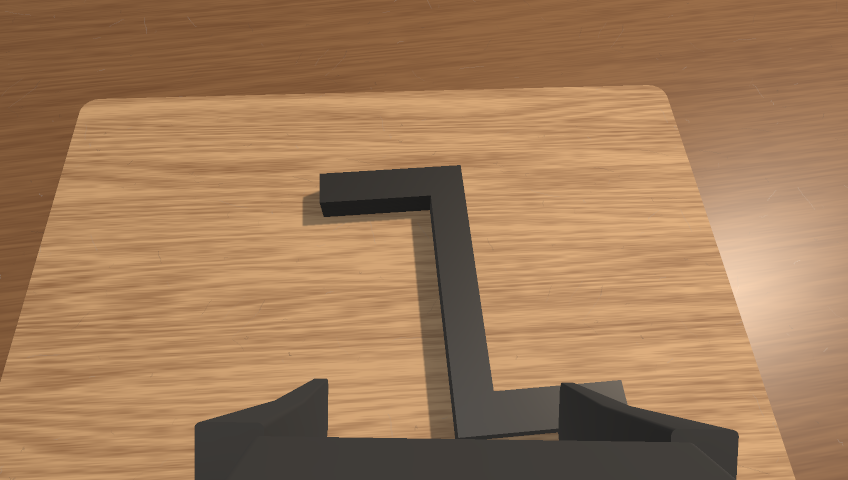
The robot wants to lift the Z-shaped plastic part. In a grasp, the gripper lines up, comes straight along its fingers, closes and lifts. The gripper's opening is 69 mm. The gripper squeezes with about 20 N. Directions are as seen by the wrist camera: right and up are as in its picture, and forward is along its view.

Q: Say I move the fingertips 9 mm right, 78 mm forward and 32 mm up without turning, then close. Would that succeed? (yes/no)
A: yes

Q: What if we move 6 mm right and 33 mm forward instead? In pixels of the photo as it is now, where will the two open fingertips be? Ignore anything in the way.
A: (360, 378) and (552, 381)

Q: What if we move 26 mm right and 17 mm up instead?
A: (414, 348) and (645, 353)

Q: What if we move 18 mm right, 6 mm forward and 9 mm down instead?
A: (391, 431) and (613, 435)

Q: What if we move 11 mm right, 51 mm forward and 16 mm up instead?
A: (378, 326) and (553, 329)

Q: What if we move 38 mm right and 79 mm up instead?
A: (455, 141) and (685, 147)

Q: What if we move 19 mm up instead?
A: (328, 344) and (558, 348)

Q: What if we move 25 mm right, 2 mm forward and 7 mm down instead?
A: (411, 430) and (639, 433)

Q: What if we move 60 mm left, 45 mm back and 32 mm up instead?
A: (12, 324) and (335, 330)
